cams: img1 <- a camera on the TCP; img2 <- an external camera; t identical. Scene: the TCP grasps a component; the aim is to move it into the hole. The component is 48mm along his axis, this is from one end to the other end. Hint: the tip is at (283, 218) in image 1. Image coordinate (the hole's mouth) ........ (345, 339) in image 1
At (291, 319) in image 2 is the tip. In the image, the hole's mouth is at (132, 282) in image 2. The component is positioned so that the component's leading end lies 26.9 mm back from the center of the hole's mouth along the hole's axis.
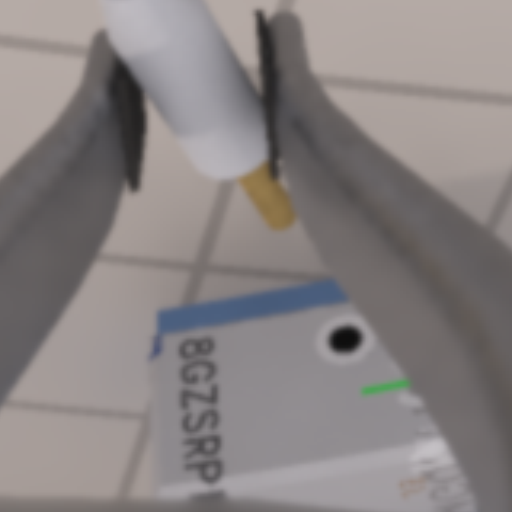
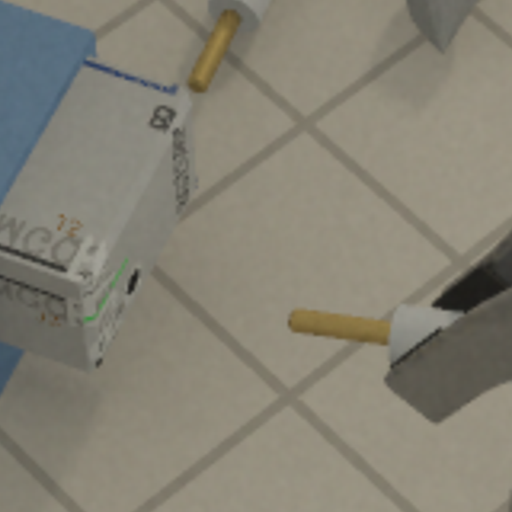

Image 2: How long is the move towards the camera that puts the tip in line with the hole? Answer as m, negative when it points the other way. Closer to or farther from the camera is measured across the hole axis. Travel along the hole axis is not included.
0.0013
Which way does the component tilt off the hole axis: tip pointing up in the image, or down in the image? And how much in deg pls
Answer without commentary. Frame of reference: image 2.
11° down
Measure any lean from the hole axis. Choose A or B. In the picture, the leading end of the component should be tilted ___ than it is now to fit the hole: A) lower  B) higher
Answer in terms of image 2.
B
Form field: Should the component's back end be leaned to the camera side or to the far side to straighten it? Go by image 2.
The back end should be leaned 3° to the far side.
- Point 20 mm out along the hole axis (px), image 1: (319, 247)
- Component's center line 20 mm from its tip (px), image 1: (226, 130)
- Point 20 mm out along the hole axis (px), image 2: (244, 322)
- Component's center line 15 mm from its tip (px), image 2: (379, 332)
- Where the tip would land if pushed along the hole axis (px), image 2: (140, 266)
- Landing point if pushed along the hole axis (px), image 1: (322, 345)
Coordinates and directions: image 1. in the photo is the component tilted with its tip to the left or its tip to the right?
right
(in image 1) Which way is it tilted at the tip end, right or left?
right
